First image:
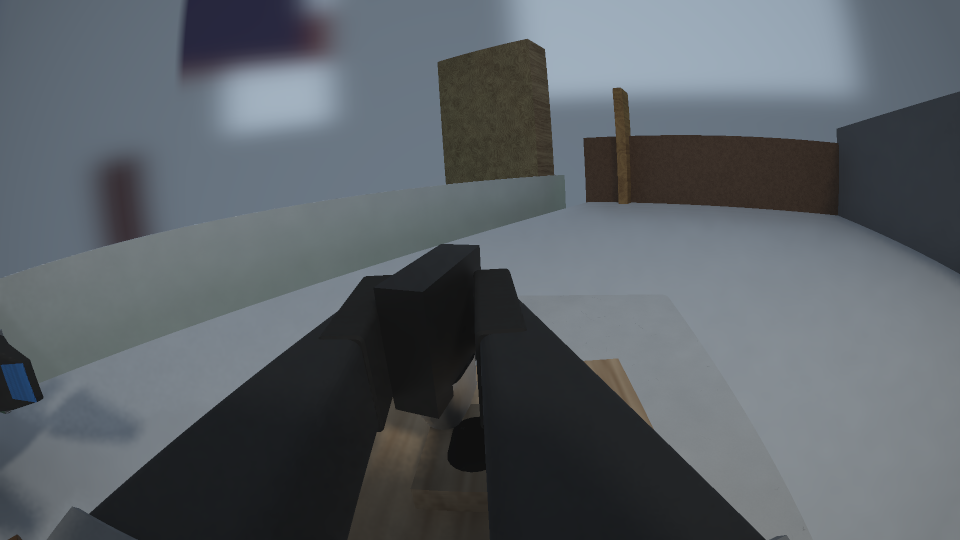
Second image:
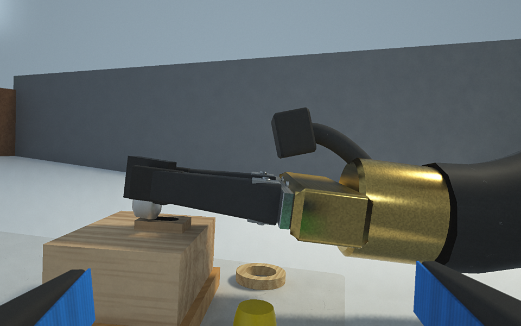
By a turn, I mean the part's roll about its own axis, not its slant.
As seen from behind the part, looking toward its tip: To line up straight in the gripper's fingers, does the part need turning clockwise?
no
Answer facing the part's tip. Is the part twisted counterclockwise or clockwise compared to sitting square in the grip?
counterclockwise
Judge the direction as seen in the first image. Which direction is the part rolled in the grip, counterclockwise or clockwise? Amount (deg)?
20° clockwise
